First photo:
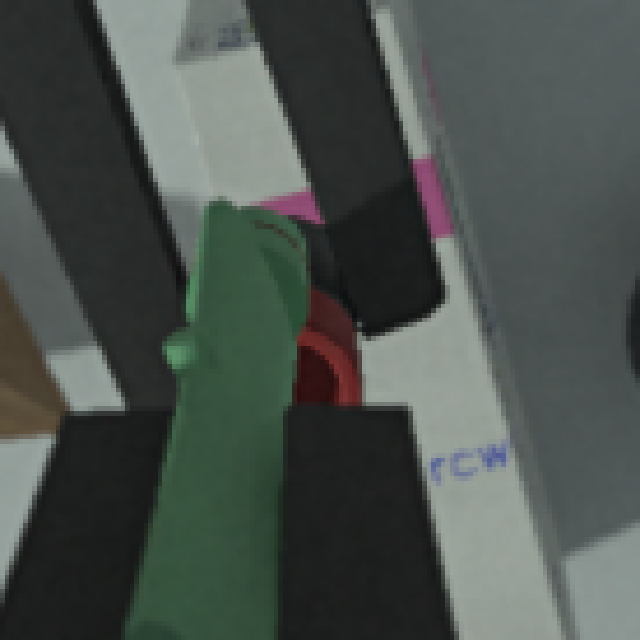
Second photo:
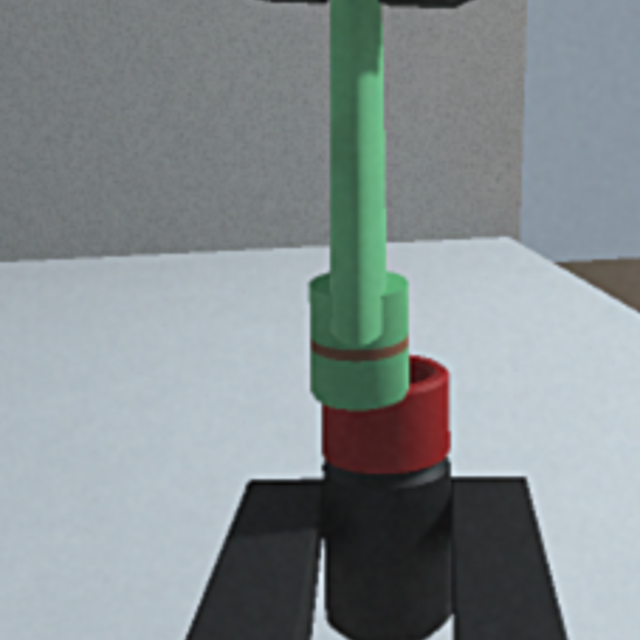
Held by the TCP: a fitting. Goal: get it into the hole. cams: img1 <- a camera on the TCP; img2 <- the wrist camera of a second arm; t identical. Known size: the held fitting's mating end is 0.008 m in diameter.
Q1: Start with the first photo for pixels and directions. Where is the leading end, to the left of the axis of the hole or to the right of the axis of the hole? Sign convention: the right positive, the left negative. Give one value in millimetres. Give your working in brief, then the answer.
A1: Leading end at [251, 260], hole at [283, 399]
Gap along the axis ≈ 1.7 mm
Pushed straight in, it lands at [252, 252]
Its miss has a component of 31.2 px to the left
Scale that way ≈ 14.25 px/mm
Offset = 31.2 / 14.25 = 2.2 mm
Answer: -2.2

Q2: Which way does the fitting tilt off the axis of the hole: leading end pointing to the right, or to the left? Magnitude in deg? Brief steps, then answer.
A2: Leading end at [251, 260]
50 mm back along its center line: [217, 584]
If it were straight, that would be at [245, 622]
The difference has a component of 27.1 px to the left
At about 20.84 px/mm, that's 27.1 / 20.84 = 1.3 mm
Its tail end leans asin(1.3 / 50) = 1° that way, so its leading end points to the right
Answer: right, 1 deg

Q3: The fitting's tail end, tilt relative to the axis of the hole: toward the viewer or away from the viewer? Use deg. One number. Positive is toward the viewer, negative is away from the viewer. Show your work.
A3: Leading end at [251, 260]
50 mm back along its center line: [217, 584]
If it were straight, that would be at [245, 622]
The difference has a component of 38.3 px toward the viewer
At about 19.68 px/mm, that's 38.3 / 19.68 = 1.9 mm
Its tail end leans asin(1.9 / 50) = 2° that way, so its leading end points away from the viewer
Answer: +2

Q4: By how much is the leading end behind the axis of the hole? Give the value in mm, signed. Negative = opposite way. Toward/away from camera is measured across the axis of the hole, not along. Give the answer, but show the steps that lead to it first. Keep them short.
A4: The first photo: leading end at [251, 260], hole at [283, 399]
The second photo: leading end at [359, 392], hole at [385, 371]
Let g be the gap along the axis, d the offset away from the first photo's camera, and s the offset to the right in the first photo
s ≈ -2.2 mm
In the first photo it looks -9.3 mm out along the axis: 0.39 g + 0.92 d + 0.01 s = -9.3
In the second photo it looks -1.7 mm out along the axis: 0.95 g + 0.28 d + 0.12 s = -1.7
Solving: g = 1.7 mm, d = -10.8 mm
Answer: -10.8
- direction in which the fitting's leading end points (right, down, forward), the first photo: [-0.05, -0.10, 0.99]
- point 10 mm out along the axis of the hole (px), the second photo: [383, 261]
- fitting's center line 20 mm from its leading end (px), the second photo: [357, 152]
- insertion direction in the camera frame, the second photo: [0.01, 0.99, 0.12]
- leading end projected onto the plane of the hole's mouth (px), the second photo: [360, 412]
